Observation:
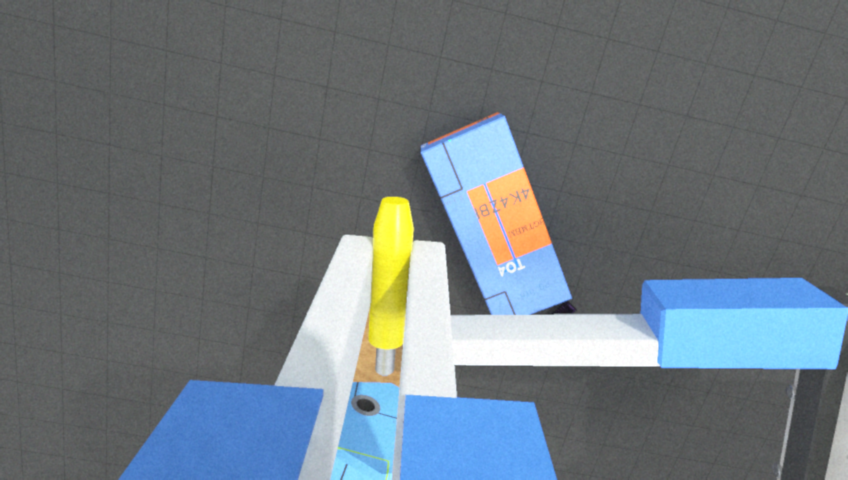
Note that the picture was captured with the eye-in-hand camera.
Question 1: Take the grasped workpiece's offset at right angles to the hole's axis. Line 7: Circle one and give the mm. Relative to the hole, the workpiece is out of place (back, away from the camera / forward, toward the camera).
Forward, toward the camera, 9.5 mm
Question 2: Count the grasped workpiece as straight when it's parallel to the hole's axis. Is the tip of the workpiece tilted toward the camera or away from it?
away
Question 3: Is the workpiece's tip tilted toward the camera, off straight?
No.
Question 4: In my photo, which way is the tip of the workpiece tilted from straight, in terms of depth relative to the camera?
Away from the camera
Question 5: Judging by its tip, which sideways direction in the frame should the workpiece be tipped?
Left
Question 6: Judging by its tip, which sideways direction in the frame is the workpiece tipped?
Right
